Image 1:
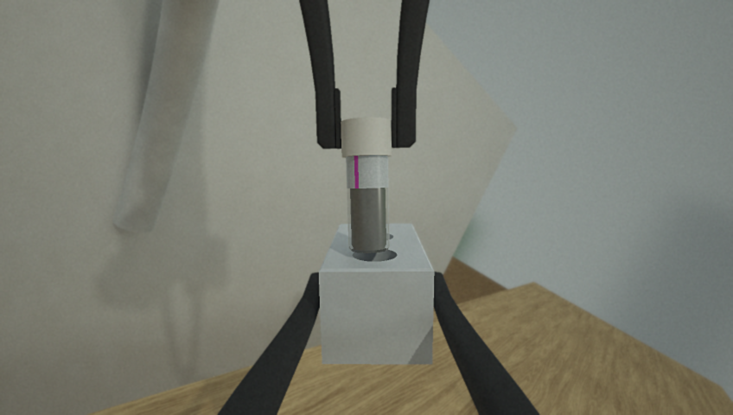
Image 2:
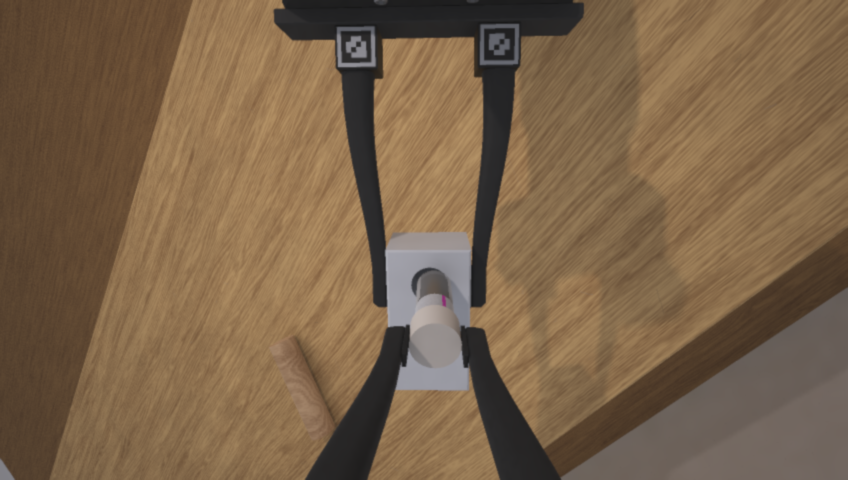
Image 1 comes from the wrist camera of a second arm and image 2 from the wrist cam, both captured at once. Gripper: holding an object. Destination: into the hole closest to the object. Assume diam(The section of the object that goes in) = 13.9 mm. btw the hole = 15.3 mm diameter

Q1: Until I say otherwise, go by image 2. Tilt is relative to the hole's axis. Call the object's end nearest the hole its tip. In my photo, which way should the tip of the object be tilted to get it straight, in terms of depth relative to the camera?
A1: Away from the camera
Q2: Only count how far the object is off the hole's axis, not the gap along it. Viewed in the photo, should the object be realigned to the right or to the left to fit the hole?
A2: Left
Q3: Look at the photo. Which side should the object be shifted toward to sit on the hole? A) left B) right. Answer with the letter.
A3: A
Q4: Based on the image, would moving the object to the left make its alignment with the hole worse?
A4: No
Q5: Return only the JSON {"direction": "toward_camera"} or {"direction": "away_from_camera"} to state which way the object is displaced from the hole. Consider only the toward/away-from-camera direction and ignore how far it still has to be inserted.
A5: {"direction": "toward_camera"}
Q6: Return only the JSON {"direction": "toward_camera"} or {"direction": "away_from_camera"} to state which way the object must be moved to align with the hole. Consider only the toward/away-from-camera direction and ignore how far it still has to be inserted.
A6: {"direction": "away_from_camera"}
